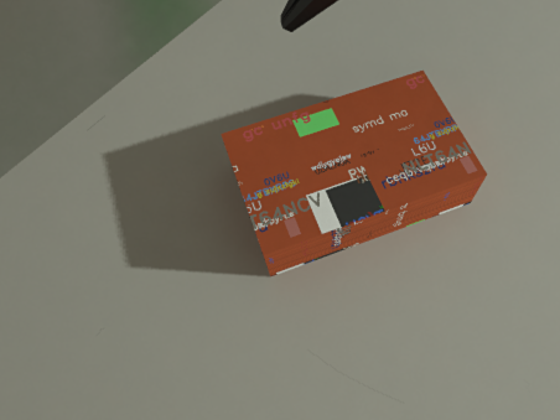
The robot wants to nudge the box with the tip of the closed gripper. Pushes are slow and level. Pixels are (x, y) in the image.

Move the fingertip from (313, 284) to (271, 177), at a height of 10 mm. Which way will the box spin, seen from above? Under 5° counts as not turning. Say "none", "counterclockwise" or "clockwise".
clockwise
